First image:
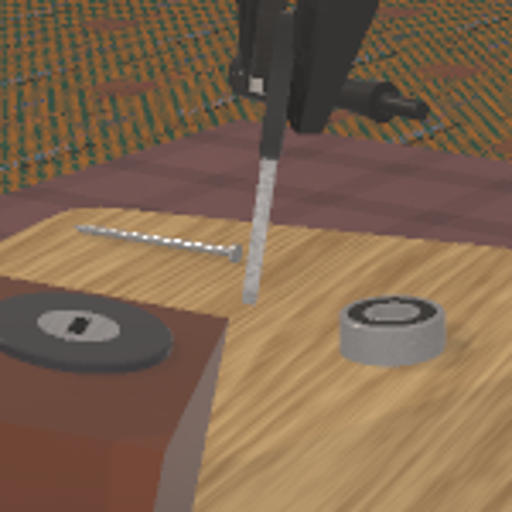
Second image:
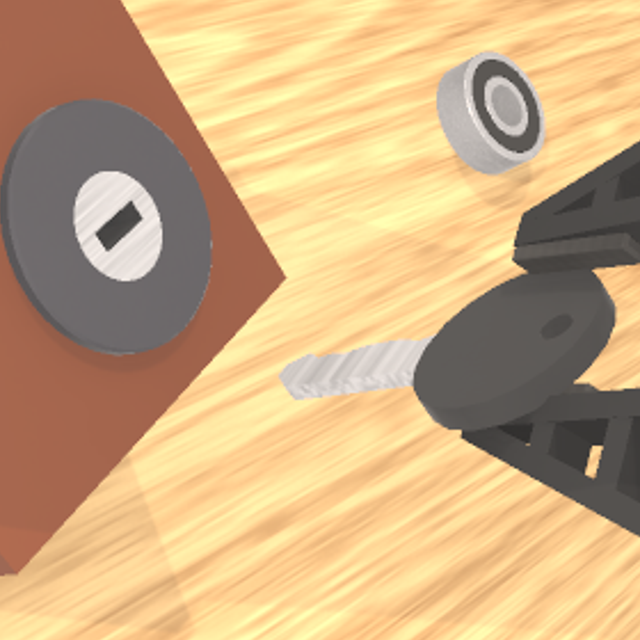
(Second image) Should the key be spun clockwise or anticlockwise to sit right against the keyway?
clockwise
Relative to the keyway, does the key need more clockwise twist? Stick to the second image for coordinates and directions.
Yes.
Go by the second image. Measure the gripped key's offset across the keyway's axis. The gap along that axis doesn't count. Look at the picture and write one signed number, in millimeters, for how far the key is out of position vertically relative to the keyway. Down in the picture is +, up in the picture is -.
+21.3 mm
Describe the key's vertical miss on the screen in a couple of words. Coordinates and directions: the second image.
Too far down
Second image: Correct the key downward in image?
No
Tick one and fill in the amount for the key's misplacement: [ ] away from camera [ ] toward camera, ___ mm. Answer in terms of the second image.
Away from camera, 14.1 mm
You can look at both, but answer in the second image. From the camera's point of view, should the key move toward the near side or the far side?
Toward the near side.
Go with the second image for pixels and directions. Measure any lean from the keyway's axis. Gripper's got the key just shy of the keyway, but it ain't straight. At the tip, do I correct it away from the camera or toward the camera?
Toward
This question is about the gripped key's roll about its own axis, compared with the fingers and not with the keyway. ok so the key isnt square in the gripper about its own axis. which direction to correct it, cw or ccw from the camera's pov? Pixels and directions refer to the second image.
ccw
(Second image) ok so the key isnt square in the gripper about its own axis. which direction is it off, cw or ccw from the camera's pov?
cw
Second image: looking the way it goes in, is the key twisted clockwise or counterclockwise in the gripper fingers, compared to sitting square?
clockwise
